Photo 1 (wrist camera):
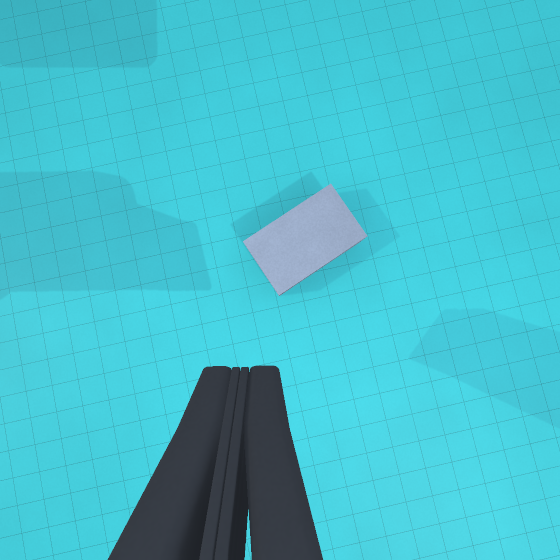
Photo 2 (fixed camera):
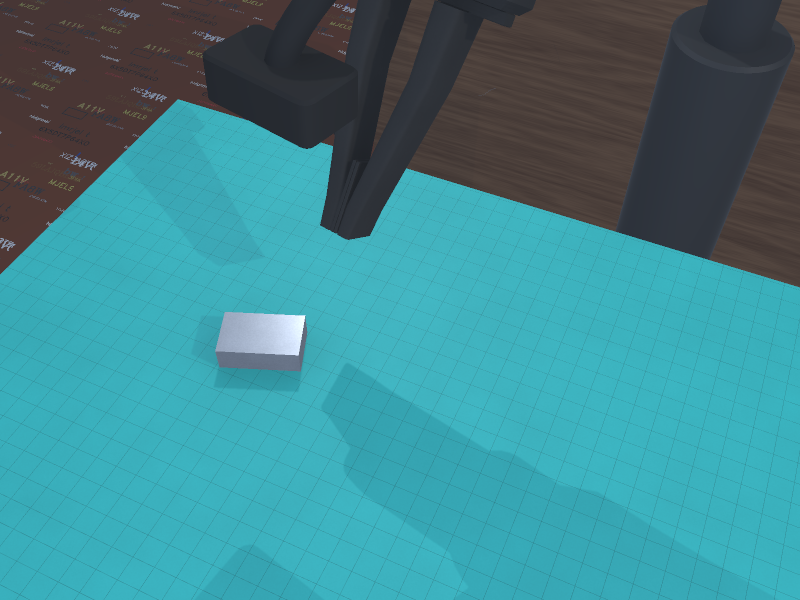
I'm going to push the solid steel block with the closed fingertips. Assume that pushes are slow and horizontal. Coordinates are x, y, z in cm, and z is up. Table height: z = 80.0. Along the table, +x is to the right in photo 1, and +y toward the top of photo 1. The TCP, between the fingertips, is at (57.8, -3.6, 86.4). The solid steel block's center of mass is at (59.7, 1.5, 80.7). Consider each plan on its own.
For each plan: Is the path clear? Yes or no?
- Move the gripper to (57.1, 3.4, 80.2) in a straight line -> No
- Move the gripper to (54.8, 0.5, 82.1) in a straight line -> Yes
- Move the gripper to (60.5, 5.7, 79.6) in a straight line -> No
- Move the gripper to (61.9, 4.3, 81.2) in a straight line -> No
